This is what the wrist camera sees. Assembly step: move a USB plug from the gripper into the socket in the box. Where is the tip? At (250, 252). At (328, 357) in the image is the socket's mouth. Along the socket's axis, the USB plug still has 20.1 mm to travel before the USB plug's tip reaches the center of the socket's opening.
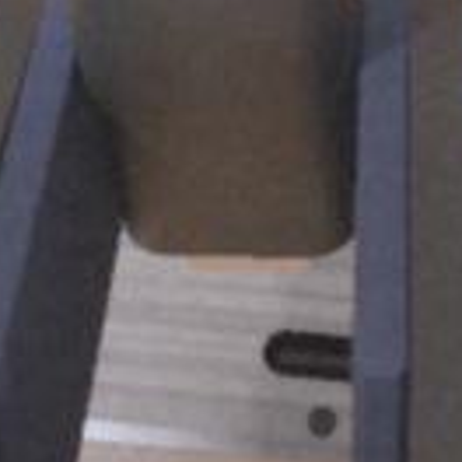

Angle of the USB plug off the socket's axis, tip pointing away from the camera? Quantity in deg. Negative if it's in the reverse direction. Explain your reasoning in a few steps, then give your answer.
Tip at (250, 252)
20 mm back along its center line: (227, 80)
If it were straight, that would be at (251, 90)
The difference has a component of 9.3 px farther from the camera
At about 18.09 px/mm, that's 9.3 / 18.09 = 0.5 mm
Its back end leans asin(0.5 / 20) = 1° that way, so its tip points closer to the camera
So: -1

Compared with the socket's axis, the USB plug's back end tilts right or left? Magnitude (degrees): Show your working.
Tip at (250, 252)
20 mm back along its center line: (227, 80)
If it were straight, that would be at (251, 90)
The difference has a component of 24.8 px left
At about 20.14 px/mm, that's 24.8 / 20.14 = 1.2 mm
Its back end leans asin(1.2 / 20) = 3° that way, so its tip points right
So: 3° left

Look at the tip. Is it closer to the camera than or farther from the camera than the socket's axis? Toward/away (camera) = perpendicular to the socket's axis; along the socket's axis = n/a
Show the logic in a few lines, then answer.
Tip at (250, 252), socket at (328, 357)
Gap along the axis ≈ 20.1 mm
Pushed straight in, it lands at (250, 371)
Its miss has a component of 18.6 px closer to the camera
Scale that way ≈ 14.65 px/mm
Offset = 18.6 / 14.65 = 1.3 mm
So: closer

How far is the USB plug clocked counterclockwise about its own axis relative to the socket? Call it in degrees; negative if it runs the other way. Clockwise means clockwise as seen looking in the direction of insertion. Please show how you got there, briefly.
Across its tip, its midline runs from (181, 251) to (320, 254)
Matched to the socket, that would run from (181, 248) to (320, 258)
So it's rolled about 3° counterclockwise
So: 3

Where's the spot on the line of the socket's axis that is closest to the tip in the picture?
(340, 236)
